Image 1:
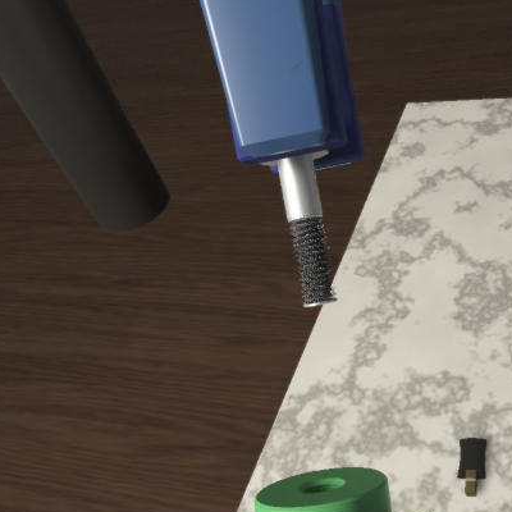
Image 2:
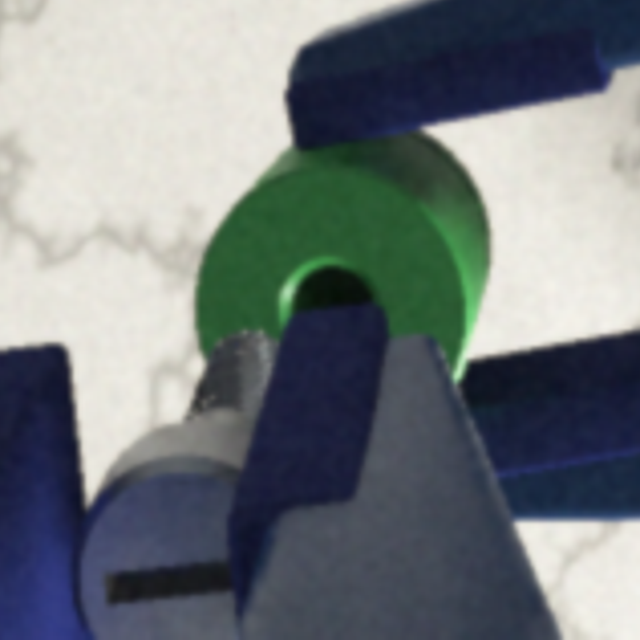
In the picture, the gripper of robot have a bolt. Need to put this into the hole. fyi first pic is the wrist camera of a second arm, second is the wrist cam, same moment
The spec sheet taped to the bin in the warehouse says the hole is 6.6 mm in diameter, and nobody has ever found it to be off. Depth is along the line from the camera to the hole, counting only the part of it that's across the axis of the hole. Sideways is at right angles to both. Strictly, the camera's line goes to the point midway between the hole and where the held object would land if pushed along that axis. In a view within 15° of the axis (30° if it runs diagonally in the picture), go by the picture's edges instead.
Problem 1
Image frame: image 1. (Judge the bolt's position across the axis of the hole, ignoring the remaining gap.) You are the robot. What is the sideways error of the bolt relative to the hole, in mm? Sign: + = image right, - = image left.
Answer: +4 mm
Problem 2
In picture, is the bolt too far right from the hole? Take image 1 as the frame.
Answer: Yes
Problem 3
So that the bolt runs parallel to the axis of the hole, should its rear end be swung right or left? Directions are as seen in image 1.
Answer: right
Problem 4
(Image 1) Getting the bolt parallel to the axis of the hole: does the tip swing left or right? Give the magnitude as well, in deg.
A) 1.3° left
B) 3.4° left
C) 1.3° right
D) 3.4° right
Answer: B
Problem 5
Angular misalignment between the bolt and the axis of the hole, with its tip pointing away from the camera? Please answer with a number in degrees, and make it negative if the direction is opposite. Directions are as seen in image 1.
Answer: 3.6
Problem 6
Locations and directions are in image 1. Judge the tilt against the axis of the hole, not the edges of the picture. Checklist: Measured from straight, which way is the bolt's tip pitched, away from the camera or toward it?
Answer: The tip is pitched 3.6° away from the camera.
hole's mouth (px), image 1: [321, 485]
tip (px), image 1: [320, 304]
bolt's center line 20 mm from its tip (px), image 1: [299, 184]
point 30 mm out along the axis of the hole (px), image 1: [299, 303]
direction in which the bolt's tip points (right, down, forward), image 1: [0.18, 0.98, 0.03]
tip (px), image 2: [249, 377]
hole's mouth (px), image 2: [330, 311]
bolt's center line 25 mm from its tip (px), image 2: [196, 539]
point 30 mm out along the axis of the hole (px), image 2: [260, 438]
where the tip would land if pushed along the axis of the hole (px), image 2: [320, 264]
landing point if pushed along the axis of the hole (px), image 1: [342, 482]
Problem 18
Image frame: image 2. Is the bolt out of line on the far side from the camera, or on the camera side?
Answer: On the camera side, 3 mm.
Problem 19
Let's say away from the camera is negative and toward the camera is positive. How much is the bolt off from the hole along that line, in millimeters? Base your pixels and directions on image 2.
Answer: +3 mm
